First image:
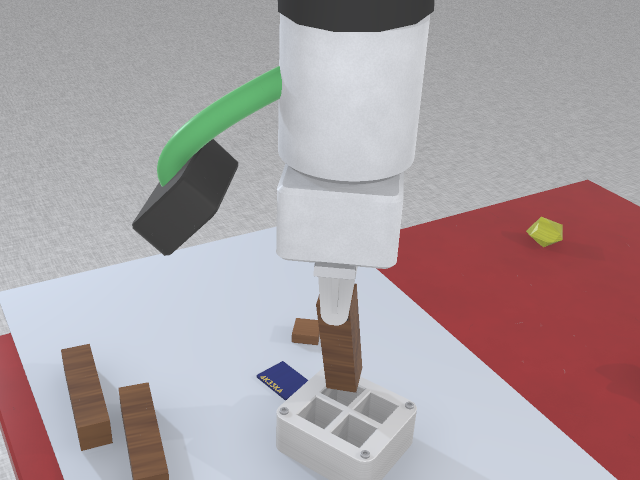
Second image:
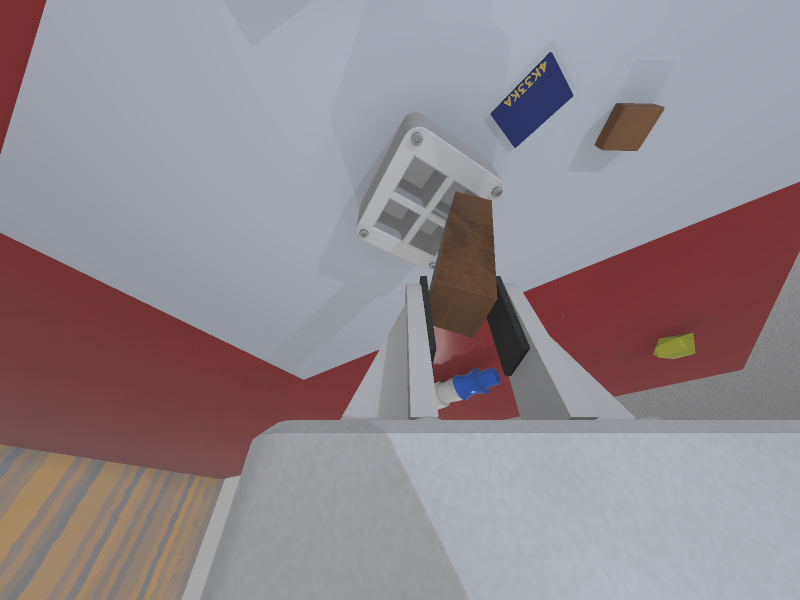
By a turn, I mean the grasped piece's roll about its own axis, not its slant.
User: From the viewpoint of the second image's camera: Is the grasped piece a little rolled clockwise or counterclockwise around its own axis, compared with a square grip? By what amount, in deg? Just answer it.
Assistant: Clockwise, 8.8°
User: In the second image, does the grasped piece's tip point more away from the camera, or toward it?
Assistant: Away
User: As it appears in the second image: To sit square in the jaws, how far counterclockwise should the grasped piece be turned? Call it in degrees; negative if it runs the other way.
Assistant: +8.8
